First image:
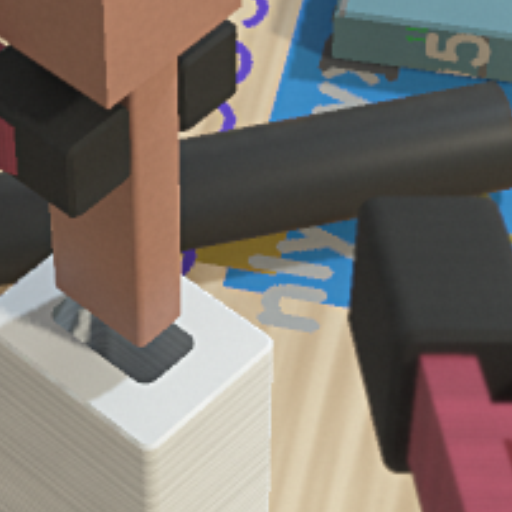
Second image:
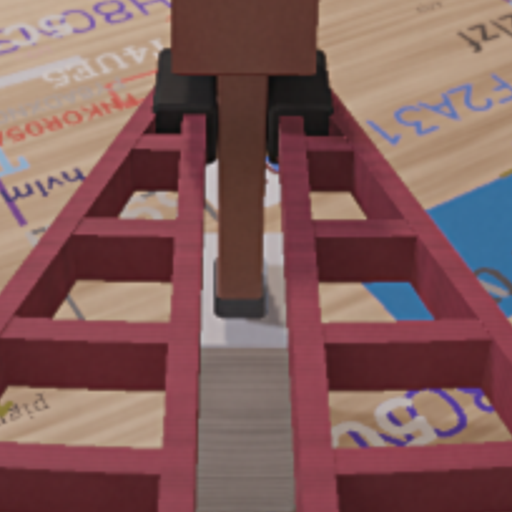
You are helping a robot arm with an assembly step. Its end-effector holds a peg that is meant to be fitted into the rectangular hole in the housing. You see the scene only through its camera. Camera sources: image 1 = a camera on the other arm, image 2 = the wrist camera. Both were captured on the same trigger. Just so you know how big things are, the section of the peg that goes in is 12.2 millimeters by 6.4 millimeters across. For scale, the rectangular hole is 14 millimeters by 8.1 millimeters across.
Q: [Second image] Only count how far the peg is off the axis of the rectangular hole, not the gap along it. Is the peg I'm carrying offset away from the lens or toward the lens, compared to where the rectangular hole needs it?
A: It's offset toward the lens.

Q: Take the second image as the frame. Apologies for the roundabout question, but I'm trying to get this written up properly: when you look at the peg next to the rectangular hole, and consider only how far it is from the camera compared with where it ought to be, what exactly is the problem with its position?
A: It's too close to the camera

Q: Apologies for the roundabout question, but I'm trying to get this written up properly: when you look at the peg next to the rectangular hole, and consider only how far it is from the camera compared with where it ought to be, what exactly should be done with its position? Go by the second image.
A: Move it farther from the camera
